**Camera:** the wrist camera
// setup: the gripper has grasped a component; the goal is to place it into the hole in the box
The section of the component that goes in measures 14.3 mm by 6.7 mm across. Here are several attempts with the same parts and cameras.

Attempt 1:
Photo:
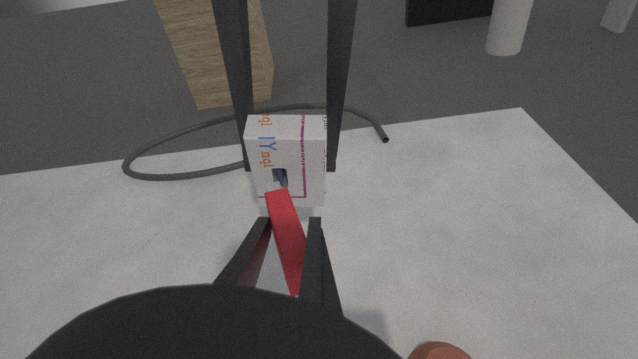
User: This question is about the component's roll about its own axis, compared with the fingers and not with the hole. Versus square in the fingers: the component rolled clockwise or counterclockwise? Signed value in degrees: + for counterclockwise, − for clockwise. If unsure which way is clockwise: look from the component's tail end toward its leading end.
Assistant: 2
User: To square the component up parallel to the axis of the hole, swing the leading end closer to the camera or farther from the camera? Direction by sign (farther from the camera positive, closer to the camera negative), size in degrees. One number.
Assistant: -15
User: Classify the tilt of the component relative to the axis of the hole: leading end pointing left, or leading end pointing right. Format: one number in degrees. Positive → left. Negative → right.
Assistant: 16
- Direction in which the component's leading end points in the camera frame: [-0.30, -0.59, 0.75]

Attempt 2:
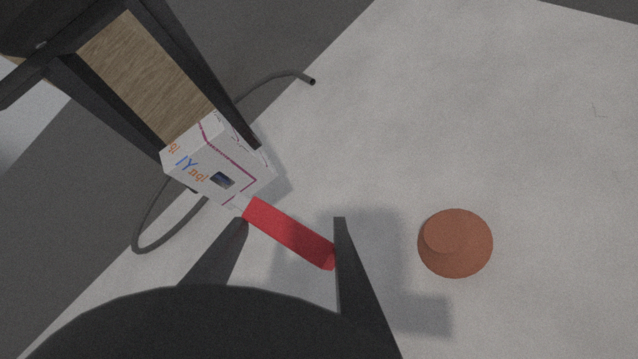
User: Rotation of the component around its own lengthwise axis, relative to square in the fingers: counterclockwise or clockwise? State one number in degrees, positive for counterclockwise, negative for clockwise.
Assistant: 24
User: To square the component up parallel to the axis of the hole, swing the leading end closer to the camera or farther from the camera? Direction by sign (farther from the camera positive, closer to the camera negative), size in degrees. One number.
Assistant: 2
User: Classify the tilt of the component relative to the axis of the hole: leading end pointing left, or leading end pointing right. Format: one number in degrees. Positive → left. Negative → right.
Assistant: 29
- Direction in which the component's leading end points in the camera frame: [-0.82, -0.44, 0.36]

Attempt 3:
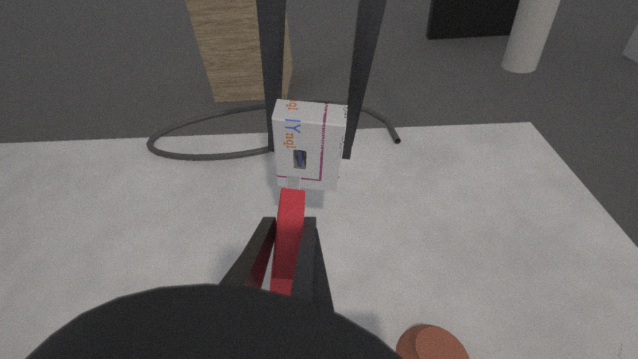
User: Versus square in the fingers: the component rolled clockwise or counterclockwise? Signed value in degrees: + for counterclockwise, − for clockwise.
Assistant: -11
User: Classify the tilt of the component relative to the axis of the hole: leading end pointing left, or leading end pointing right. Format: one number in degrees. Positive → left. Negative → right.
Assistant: 5
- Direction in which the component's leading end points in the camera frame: [0.01, -0.77, 0.64]
